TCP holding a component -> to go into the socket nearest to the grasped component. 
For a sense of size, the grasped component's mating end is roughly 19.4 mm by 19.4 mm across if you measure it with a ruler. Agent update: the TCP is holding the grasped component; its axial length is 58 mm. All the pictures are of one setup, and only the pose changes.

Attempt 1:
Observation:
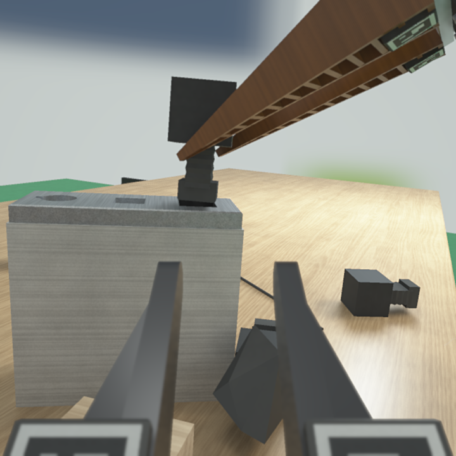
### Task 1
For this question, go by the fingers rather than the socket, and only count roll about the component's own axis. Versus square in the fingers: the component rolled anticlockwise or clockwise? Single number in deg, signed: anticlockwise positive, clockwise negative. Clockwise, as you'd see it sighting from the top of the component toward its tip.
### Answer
26.4
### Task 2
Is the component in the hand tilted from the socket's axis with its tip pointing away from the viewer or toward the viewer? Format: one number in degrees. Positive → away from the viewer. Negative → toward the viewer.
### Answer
-3.3
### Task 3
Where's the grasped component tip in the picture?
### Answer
[197, 199]
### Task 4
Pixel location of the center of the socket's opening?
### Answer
[197, 203]

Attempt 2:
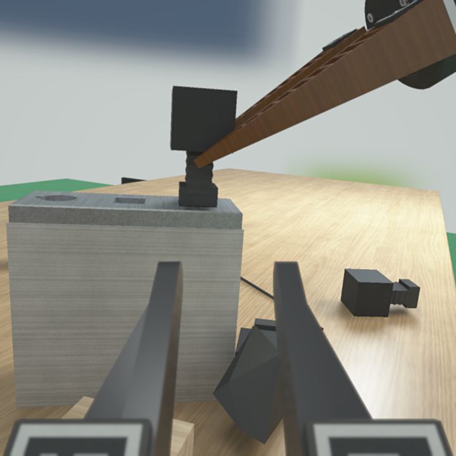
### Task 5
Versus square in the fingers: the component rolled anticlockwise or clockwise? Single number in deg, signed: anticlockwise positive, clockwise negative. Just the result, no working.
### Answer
0.0
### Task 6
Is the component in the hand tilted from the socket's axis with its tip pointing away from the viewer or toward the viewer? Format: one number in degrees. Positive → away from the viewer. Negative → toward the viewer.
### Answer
0.0
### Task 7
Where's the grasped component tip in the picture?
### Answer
[197, 203]
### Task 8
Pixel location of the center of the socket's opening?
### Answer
[197, 203]

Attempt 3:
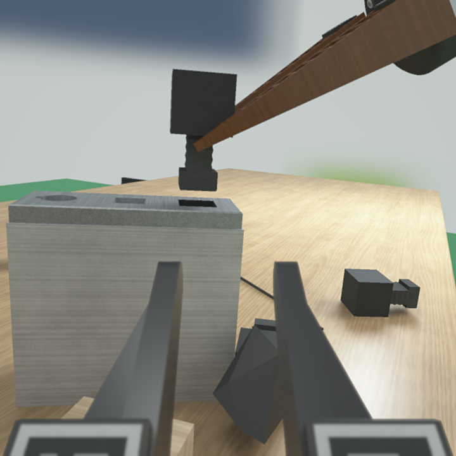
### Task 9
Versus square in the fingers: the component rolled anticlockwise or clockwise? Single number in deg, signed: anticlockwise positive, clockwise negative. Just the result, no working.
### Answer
0.0
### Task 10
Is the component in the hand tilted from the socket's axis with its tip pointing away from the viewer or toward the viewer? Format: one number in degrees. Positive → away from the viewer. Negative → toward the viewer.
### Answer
0.0
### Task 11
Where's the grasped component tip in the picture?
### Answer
[196, 188]
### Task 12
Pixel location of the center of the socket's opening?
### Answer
[197, 203]

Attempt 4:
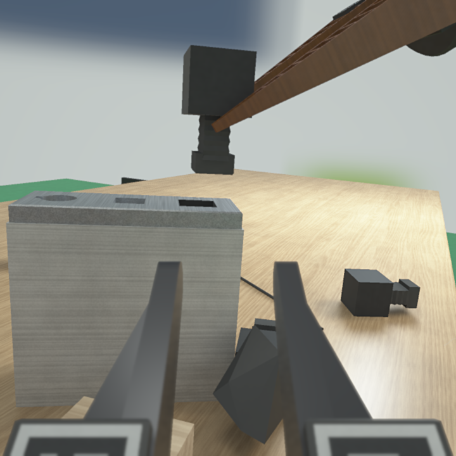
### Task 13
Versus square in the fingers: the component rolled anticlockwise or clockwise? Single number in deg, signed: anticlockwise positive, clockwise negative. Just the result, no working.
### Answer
0.0
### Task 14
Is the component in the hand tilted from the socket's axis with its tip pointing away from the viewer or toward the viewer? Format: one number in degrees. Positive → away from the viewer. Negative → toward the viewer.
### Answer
0.1
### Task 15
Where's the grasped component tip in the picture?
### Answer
[211, 172]
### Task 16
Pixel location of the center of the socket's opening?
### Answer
[197, 203]

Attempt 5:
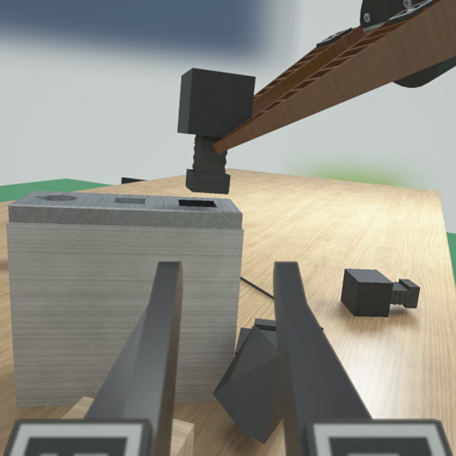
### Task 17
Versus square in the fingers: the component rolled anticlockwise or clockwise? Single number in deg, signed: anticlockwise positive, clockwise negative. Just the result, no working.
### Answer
-3.3
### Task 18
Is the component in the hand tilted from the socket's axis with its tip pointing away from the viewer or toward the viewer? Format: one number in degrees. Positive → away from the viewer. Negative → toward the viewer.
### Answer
-1.4
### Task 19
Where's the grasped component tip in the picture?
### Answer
[206, 190]
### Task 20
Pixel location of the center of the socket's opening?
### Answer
[197, 203]

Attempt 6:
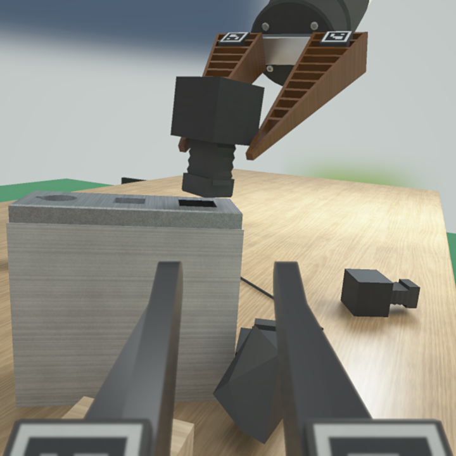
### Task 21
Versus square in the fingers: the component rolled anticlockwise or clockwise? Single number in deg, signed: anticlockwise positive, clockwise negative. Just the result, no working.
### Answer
-21.1
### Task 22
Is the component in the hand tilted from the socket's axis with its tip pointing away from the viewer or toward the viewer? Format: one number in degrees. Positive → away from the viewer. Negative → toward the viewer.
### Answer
-0.3
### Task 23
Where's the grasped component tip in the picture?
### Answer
[206, 194]
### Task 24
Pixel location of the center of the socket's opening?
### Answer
[197, 203]

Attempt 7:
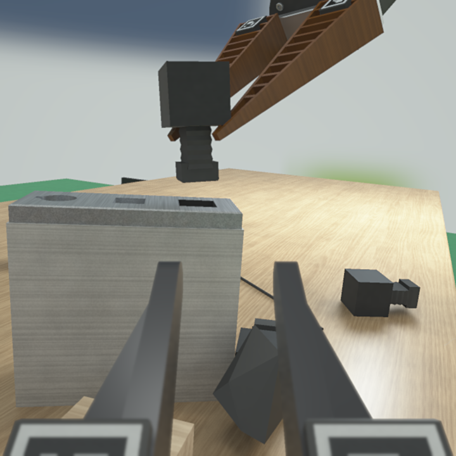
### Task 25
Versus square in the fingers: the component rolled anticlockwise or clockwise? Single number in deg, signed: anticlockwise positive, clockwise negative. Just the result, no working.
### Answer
-29.4
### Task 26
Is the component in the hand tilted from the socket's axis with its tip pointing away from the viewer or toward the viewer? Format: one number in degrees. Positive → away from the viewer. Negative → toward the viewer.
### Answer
-1.4
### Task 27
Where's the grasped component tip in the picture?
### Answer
[197, 180]
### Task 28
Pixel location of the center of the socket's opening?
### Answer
[197, 203]

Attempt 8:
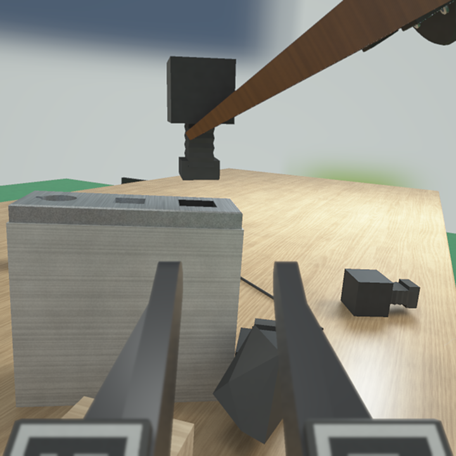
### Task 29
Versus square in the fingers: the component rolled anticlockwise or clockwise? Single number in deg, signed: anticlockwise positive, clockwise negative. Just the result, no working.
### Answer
14.2
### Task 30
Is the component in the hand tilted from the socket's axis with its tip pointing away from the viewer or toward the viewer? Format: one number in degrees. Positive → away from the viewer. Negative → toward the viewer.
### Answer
1.8
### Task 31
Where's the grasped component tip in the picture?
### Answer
[198, 177]
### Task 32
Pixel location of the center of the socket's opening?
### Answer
[197, 203]
